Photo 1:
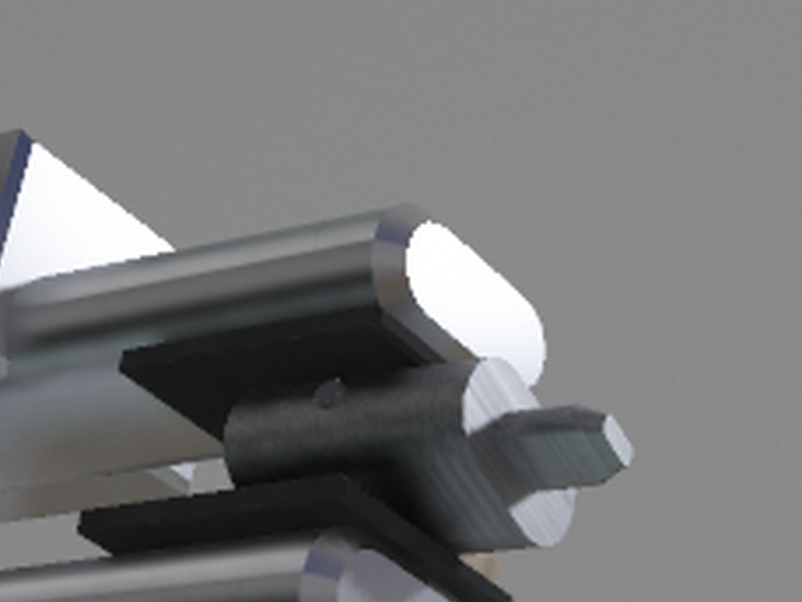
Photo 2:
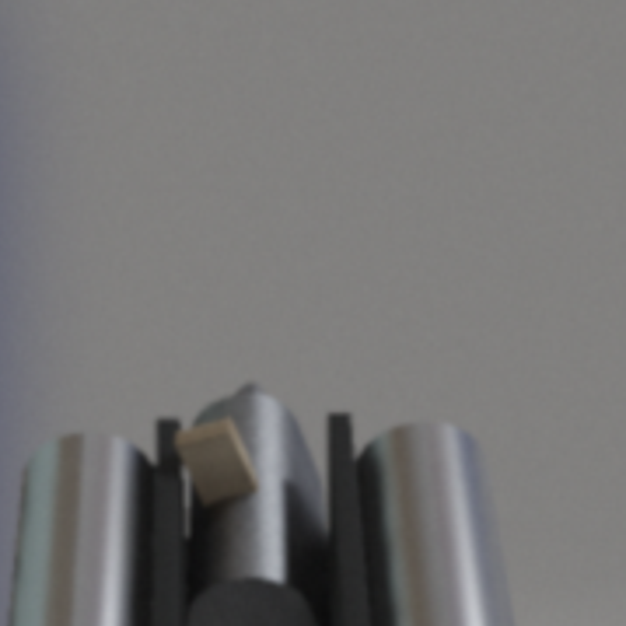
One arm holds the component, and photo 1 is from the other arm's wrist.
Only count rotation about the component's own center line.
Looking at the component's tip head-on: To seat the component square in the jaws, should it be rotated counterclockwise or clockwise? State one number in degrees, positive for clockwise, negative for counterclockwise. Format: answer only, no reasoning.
-17.0

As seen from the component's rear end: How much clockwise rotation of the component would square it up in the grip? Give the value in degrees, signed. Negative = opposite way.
17.0

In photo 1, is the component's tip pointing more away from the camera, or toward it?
toward

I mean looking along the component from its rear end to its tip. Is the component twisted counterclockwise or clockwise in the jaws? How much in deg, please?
counterclockwise, 17.0°
